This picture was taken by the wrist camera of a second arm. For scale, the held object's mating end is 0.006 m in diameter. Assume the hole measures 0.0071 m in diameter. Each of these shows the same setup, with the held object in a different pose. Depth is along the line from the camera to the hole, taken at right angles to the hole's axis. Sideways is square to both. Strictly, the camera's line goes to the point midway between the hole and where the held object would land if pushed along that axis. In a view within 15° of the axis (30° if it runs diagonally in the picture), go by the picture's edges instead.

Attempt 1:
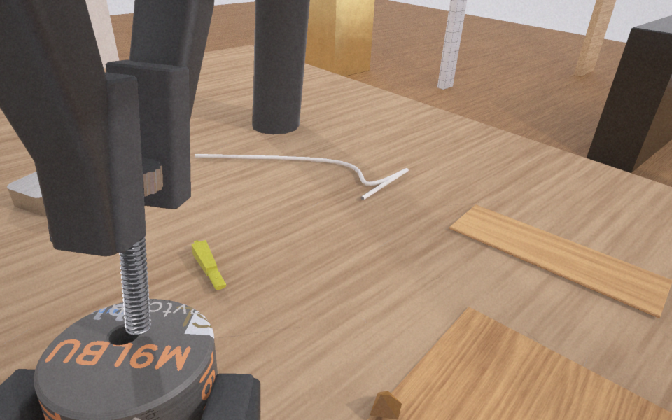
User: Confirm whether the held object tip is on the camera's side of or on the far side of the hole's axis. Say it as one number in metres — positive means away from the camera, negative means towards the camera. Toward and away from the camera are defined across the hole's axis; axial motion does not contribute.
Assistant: -0.0024

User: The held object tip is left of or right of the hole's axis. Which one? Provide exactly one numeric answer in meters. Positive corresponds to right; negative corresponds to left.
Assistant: +0.0035

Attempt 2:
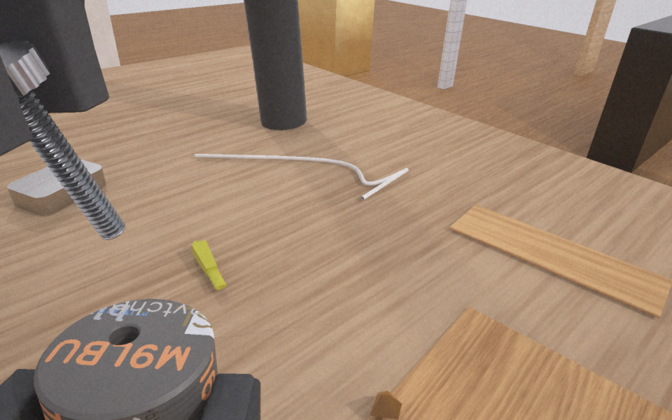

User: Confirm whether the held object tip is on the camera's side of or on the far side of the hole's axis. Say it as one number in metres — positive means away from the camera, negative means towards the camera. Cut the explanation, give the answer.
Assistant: +0.0016

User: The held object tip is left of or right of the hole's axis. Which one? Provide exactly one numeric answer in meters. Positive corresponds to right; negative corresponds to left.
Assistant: +0.0024

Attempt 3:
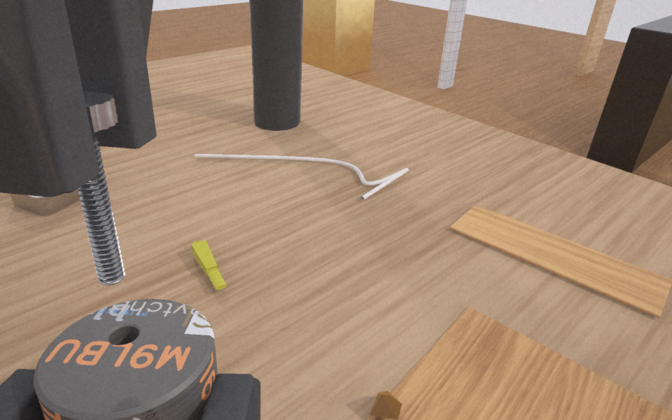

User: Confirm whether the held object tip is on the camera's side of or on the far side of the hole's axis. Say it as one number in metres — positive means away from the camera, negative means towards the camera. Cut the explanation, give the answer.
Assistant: 0.0000

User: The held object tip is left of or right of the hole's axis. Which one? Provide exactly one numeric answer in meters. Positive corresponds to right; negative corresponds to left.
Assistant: 0.0000

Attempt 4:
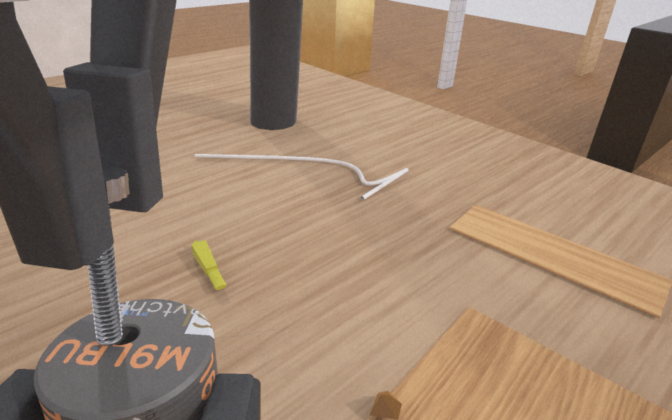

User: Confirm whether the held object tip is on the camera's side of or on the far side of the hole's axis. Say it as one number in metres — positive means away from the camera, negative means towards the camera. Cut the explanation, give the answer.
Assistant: -0.0008

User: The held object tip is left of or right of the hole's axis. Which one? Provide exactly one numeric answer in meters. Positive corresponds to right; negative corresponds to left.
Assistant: -0.0033
